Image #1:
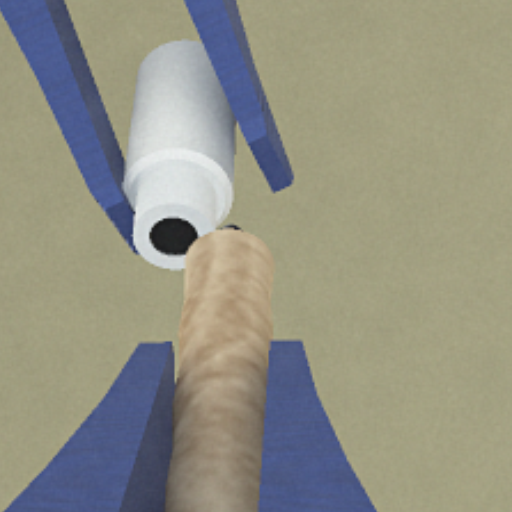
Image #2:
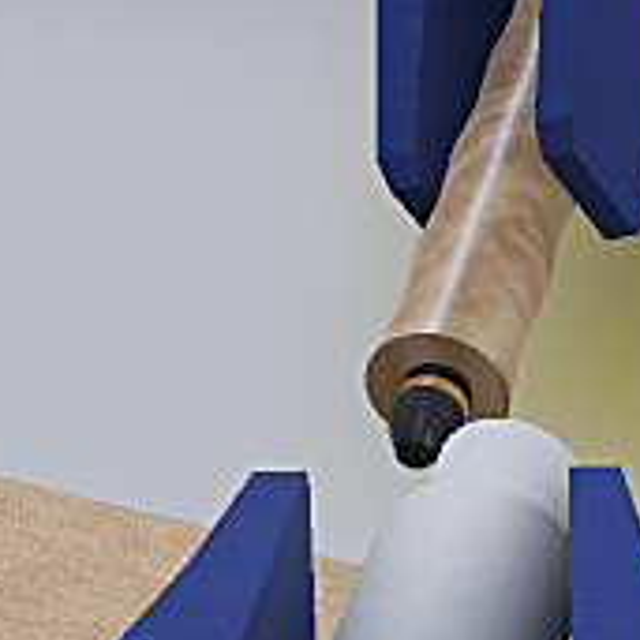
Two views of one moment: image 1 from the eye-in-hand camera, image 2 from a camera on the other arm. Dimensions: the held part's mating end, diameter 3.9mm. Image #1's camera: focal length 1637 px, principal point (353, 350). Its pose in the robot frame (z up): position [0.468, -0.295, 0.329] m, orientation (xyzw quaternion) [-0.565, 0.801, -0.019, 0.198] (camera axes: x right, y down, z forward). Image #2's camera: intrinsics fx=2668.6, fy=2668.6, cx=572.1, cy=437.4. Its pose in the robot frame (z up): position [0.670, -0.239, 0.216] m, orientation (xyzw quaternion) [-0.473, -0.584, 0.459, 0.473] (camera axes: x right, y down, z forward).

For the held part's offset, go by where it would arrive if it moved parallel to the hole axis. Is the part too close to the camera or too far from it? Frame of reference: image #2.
Too far

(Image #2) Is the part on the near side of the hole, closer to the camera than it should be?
No

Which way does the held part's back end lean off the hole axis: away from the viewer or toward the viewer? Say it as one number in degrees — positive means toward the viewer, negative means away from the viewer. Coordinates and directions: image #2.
2

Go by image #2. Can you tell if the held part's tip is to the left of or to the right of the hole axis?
Left
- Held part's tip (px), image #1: (231, 233)
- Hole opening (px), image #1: (173, 237)
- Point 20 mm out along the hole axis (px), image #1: (161, 376)
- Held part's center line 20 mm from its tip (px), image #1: (224, 367)
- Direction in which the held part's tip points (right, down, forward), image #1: [-0.03, -0.61, 0.79]
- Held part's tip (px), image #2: (414, 455)
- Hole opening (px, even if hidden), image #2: (510, 477)
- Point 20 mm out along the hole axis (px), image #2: (588, 258)
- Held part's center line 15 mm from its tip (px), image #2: (476, 283)
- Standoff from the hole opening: 1 mm
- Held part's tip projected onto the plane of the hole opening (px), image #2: (407, 473)
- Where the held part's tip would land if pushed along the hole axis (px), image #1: (231, 224)
